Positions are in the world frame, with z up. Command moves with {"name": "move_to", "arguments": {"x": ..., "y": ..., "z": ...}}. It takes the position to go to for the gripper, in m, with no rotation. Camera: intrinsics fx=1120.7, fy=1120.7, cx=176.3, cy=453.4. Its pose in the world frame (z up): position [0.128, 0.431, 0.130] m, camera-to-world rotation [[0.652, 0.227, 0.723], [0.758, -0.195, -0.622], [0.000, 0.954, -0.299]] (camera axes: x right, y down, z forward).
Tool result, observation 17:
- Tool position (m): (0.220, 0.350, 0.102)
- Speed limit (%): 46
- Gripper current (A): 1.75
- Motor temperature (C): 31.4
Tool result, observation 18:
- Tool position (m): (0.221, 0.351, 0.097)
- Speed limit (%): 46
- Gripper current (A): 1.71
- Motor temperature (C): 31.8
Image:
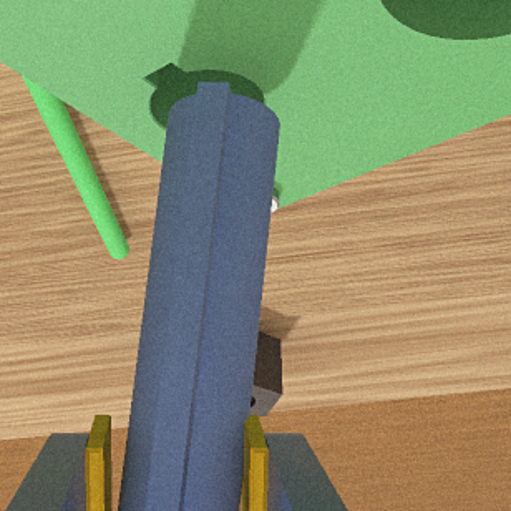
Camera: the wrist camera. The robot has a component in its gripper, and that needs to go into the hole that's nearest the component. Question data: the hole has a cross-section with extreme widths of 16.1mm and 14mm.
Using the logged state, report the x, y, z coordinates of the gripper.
(0.221, 0.351, 0.097)
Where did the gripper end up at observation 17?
(0.220, 0.350, 0.102)
